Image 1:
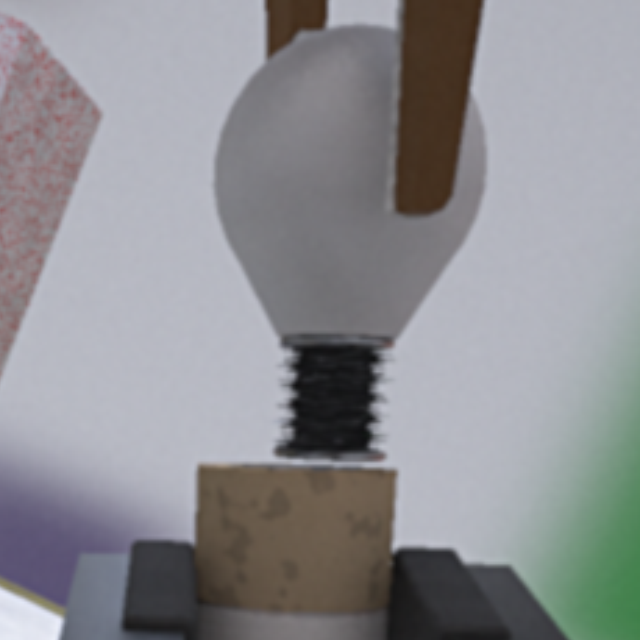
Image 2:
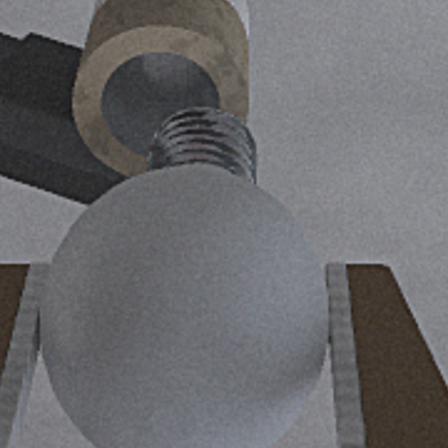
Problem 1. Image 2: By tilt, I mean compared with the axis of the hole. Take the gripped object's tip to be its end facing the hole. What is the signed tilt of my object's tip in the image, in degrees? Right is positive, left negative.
2°
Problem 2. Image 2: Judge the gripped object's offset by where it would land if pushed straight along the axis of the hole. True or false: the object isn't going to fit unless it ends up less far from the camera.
True
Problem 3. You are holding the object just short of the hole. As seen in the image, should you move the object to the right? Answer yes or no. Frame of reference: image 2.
No
